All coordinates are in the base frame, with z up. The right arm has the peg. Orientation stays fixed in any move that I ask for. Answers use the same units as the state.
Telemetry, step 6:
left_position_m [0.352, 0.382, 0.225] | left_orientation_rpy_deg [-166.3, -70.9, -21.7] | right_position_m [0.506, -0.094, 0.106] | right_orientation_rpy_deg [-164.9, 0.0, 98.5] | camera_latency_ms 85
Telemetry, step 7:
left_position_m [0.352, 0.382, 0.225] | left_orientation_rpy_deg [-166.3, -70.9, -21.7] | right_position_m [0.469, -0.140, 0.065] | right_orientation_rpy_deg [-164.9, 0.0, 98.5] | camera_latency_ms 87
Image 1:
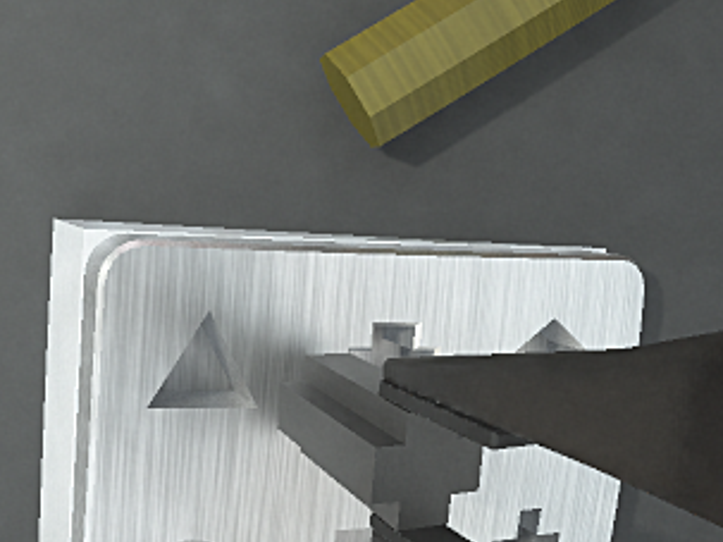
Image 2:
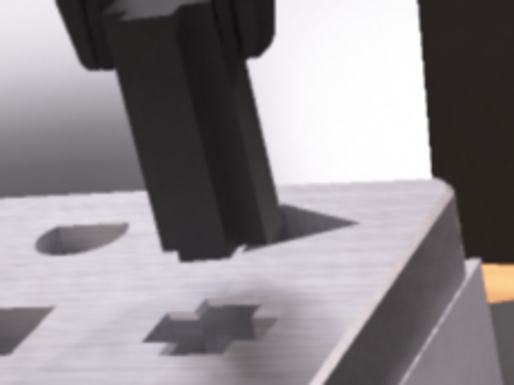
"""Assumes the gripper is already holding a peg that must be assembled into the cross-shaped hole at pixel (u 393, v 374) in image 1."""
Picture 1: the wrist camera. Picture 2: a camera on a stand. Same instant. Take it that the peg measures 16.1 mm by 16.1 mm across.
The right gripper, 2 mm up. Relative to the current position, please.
[0.000, 0.000, 0.002]
